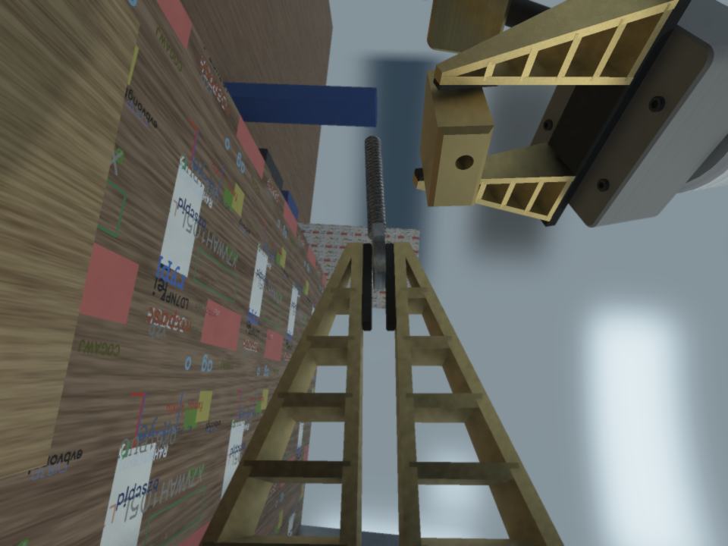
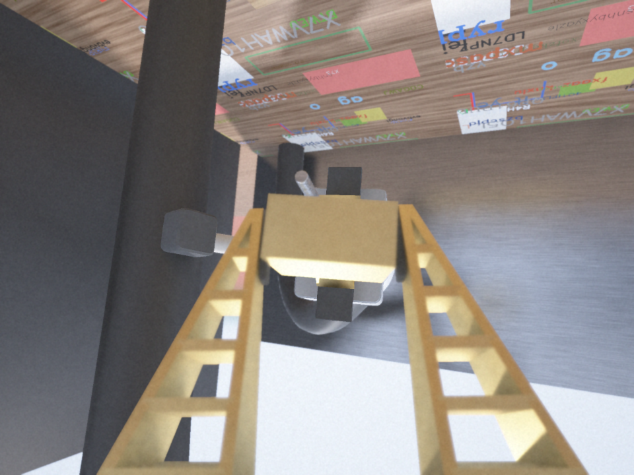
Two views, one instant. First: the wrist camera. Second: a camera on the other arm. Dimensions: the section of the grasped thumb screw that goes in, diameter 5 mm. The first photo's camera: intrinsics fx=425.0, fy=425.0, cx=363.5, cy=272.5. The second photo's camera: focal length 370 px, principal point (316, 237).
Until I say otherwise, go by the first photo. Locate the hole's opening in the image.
(464, 162)
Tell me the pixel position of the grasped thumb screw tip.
(372, 141)
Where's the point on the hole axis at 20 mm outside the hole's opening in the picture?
(475, 207)
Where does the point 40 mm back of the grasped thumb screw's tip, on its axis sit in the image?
(378, 256)
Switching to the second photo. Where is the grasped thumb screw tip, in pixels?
(301, 176)
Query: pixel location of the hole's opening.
(320, 257)
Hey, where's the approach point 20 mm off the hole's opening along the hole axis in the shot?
(323, 266)
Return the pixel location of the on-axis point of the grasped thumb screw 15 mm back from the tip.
(310, 191)
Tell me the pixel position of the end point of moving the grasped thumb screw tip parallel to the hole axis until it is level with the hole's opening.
(300, 175)
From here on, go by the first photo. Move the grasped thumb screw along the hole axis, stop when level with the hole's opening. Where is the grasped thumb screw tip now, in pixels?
(372, 139)
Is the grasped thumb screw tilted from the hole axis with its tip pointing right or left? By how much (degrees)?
right, 1°
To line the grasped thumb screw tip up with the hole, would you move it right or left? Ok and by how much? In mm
right, 26 mm
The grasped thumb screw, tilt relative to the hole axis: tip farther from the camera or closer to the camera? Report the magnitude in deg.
closer, 7°
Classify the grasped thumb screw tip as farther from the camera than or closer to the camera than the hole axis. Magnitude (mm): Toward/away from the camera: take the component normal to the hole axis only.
closer, 15 mm
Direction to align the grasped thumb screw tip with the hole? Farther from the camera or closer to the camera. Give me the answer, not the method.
farther
